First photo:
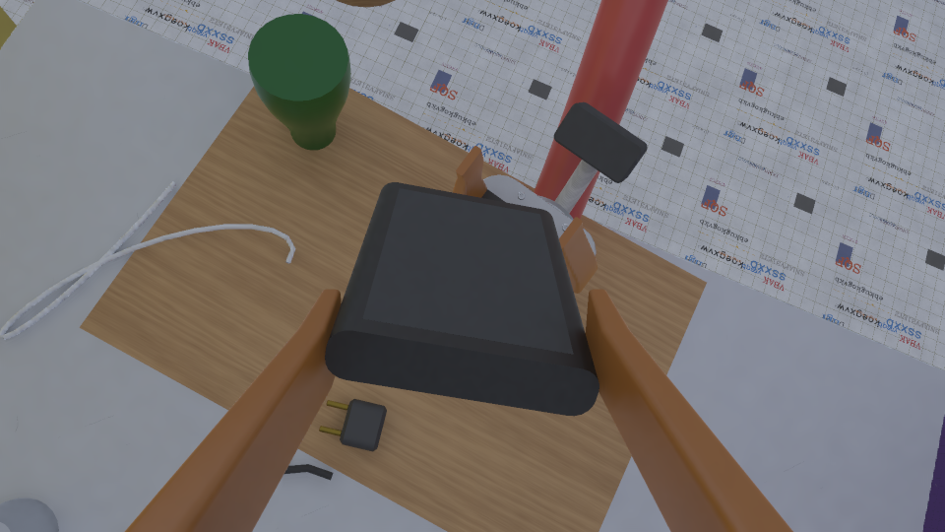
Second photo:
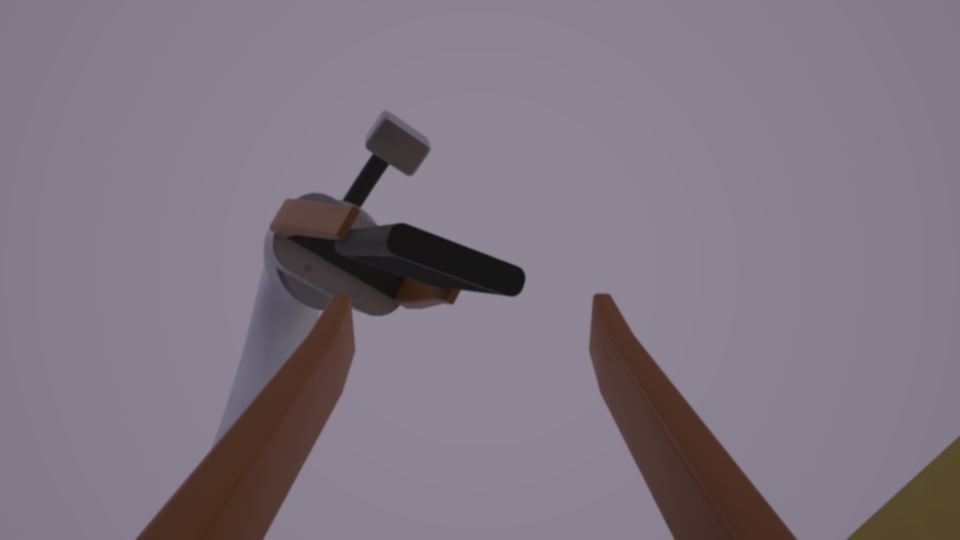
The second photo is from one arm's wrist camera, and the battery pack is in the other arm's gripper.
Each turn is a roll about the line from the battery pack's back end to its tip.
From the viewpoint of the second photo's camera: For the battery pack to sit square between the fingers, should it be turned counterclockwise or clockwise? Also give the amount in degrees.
11° clockwise
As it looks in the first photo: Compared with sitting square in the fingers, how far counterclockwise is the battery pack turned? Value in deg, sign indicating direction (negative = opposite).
-11
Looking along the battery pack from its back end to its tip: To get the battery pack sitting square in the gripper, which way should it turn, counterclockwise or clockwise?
counterclockwise
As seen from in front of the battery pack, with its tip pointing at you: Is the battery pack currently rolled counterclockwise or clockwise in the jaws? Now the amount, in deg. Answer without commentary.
11° counterclockwise
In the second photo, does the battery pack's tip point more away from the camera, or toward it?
toward
